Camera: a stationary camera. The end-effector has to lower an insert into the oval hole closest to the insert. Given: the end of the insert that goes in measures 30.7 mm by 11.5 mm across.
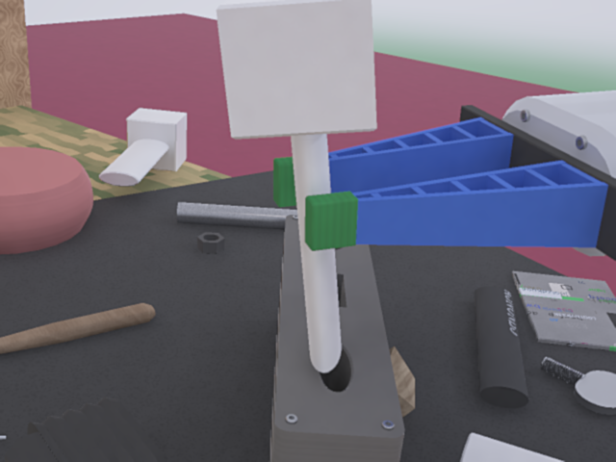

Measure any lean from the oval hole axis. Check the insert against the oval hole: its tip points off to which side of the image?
Right

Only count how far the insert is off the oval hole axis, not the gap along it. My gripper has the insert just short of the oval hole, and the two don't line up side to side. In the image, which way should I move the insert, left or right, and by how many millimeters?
Right, 4 mm

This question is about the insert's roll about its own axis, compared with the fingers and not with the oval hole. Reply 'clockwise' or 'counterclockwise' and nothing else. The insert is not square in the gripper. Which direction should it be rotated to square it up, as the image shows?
counterclockwise

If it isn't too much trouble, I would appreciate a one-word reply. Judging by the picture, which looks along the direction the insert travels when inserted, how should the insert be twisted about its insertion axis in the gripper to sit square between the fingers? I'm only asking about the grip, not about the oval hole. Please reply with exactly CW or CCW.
CCW

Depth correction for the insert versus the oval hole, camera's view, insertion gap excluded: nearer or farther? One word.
nearer

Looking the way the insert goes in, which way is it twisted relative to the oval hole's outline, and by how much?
Clockwise, 3°

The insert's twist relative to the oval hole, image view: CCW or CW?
CW
